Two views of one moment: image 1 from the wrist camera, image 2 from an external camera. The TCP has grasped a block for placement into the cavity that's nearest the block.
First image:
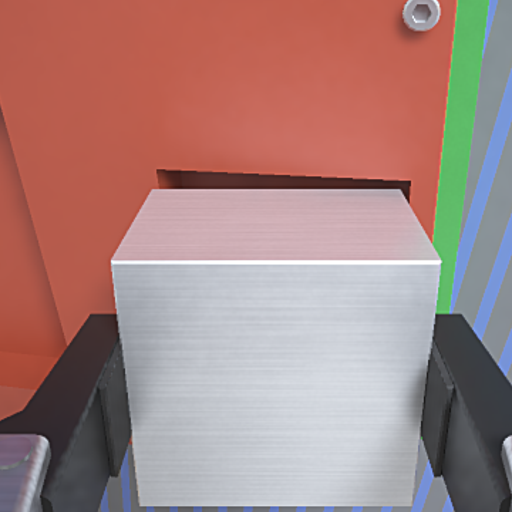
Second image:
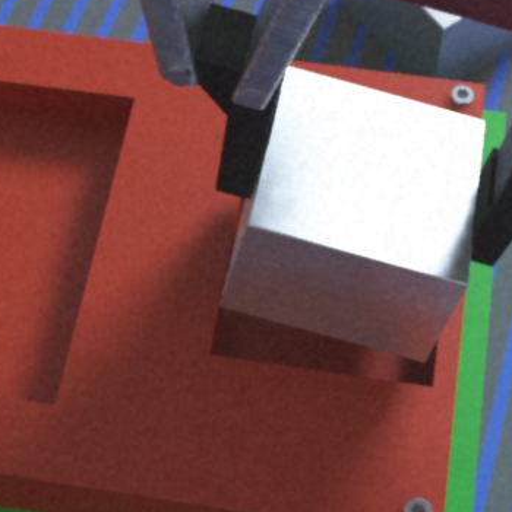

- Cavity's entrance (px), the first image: (282, 281)
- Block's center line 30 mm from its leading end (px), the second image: (371, 172)
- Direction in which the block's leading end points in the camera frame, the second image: [-0.19, 0.62, 0.76]
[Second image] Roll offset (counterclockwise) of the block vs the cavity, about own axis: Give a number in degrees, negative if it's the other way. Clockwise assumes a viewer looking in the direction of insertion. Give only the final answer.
-2
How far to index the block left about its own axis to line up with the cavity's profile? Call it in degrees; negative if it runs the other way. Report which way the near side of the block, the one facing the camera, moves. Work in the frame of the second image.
-2
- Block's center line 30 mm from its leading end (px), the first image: (276, 393)
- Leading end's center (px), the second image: (337, 252)
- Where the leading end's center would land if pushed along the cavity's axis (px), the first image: (282, 276)
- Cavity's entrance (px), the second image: (335, 273)
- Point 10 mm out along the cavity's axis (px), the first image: (273, 309)
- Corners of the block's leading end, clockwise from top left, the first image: (152, 188), (399, 188), (382, 390), (169, 390)
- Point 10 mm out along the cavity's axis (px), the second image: (336, 251)
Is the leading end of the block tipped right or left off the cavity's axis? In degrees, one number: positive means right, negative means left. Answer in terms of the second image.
-12
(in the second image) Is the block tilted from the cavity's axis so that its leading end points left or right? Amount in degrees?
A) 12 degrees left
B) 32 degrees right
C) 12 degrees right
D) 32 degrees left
A
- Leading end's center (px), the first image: (276, 296)
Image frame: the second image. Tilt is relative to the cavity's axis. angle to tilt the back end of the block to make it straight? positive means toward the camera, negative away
+6°
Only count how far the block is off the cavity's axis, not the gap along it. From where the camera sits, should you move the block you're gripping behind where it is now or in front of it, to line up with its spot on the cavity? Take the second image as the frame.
In front
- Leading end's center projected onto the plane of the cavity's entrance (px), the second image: (335, 268)
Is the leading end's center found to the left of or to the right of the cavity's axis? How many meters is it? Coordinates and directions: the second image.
0.000 m
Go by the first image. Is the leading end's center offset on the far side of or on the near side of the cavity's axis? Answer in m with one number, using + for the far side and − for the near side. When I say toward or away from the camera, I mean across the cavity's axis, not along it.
-0.001
